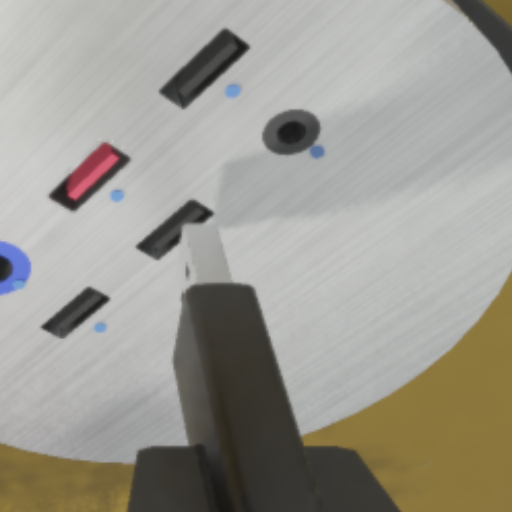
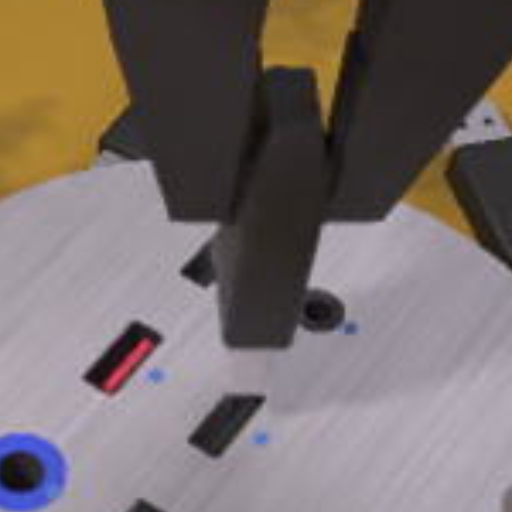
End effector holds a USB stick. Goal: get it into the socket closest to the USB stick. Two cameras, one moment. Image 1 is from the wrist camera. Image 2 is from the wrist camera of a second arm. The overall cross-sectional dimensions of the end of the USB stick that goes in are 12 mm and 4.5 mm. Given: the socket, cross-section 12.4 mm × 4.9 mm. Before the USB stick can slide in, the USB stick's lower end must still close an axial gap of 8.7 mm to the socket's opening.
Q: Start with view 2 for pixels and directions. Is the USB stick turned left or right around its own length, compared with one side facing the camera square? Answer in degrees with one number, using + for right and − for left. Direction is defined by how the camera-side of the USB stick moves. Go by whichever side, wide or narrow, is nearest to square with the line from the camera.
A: +14
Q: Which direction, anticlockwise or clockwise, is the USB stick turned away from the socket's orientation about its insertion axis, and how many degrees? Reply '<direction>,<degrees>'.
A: anticlockwise,37
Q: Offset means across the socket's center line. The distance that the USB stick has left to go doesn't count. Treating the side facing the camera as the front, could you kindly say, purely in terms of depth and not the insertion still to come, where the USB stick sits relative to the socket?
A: Behind it
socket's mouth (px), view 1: (174, 230)
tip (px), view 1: (194, 254)
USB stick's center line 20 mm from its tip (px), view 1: (224, 377)
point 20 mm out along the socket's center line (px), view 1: (198, 337)
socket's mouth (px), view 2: (227, 419)
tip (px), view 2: (239, 357)
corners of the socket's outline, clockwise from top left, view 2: (237, 379), (268, 397), (217, 460), (185, 441)
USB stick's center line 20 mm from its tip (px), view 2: (261, 256)
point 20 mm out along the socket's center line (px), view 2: (245, 325)
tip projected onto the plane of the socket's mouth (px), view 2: (232, 396)
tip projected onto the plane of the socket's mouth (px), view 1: (183, 211)
